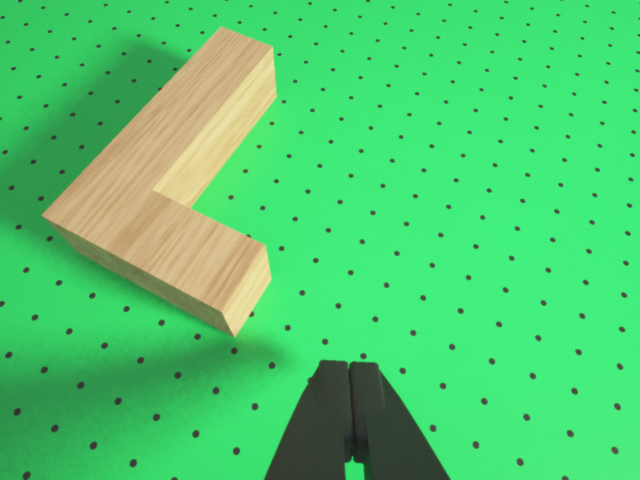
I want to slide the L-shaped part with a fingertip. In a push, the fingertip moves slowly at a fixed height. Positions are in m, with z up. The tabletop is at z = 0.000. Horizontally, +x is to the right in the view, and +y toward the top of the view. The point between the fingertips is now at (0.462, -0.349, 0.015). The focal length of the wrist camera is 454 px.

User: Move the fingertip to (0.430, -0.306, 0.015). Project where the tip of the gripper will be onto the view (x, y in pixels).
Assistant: (245, 233)

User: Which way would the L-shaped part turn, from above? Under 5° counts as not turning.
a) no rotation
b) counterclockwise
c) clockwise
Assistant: a

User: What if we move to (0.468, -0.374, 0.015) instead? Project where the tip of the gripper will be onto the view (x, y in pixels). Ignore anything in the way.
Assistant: (376, 473)
